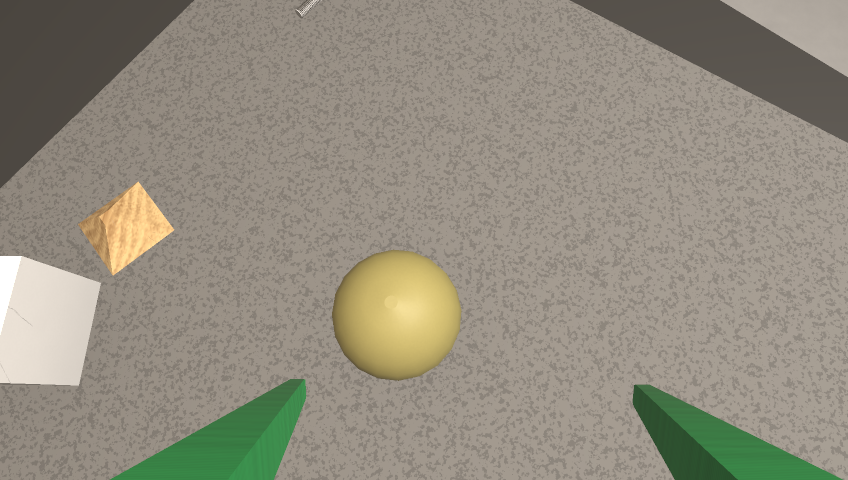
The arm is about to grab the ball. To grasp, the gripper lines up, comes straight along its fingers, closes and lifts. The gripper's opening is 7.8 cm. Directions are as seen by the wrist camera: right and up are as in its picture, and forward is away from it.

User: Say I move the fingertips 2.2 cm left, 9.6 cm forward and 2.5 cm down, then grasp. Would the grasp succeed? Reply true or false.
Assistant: false

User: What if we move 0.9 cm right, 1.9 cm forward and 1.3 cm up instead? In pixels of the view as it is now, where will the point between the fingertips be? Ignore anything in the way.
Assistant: (495, 322)

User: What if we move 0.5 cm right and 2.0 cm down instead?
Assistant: (488, 475)
